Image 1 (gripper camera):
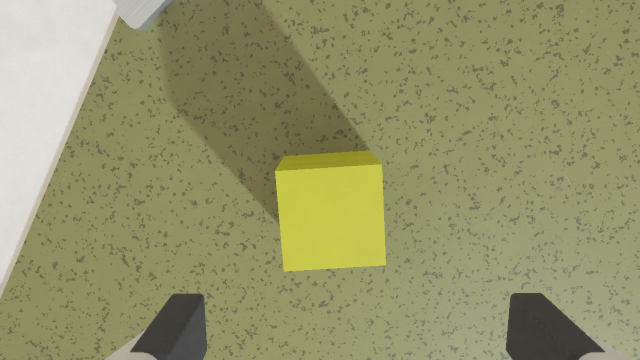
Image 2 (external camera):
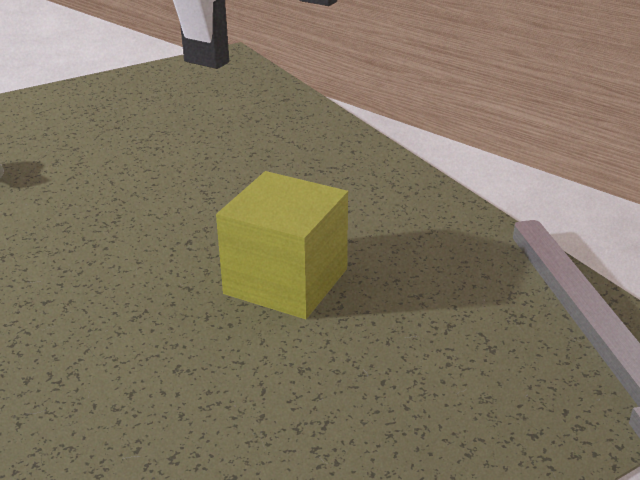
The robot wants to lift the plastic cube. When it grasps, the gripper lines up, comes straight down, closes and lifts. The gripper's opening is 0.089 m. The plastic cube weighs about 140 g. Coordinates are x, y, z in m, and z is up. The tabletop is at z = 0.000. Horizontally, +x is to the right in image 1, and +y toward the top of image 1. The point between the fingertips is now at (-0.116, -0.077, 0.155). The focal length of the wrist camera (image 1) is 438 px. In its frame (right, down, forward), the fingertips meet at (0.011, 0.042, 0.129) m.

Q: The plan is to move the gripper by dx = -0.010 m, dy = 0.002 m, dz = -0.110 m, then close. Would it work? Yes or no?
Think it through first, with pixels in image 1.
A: Open fingertips: (240, 214) and (405, 213)
Their height above the table: 0.044 m
Way in: clear.
The fingers overlap it by 0.010 m from their tips.
Width at the pads: 0.054 m
Once gripped, the pads press on it head-on.
Weight: about 140 g
Center of mass: (330, 205), 0.000 m horizontally from the middle of where it's gripped
The pads can hold that.
Answer: Yes

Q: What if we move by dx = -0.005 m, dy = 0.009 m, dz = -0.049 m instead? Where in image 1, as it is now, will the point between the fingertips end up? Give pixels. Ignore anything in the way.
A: (335, 239)

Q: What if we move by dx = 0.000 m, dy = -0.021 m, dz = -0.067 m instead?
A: (344, 290)

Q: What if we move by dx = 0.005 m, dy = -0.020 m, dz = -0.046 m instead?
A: (360, 308)

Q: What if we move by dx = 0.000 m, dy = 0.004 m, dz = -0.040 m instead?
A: (348, 258)

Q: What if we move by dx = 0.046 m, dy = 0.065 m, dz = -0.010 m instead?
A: (516, 98)
